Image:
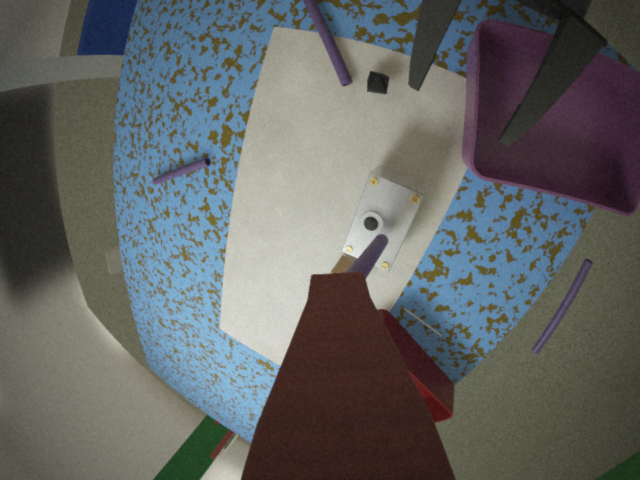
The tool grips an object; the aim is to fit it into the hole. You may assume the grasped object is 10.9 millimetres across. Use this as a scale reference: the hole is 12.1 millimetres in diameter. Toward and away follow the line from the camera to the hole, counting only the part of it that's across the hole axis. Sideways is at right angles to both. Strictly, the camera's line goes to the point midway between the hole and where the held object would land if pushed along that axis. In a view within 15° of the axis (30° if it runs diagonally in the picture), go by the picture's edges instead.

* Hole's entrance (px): [371, 223]
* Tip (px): [381, 240]
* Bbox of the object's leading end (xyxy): [374, 233, 388, 247]
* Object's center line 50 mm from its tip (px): [365, 262]
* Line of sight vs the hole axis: 22.6 deg
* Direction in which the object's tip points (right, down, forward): [0.38, -0.27, 0.89]
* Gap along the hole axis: 8.1 mm
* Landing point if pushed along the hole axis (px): [383, 236]
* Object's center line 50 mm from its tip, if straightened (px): [366, 272]
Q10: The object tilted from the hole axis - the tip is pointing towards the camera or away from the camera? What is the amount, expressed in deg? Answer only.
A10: Away, 5.8 deg
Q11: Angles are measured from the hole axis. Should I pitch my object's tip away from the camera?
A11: No.
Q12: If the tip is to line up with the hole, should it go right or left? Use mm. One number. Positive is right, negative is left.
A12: -13.4
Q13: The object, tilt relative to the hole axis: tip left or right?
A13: Right
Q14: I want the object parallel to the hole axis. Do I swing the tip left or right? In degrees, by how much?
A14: Left, 4.1 deg
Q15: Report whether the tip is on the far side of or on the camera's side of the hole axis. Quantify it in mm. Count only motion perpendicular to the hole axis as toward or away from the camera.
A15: Far side, 4.9 mm
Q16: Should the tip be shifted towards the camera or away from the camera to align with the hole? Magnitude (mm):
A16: Towards, 4.9 mm
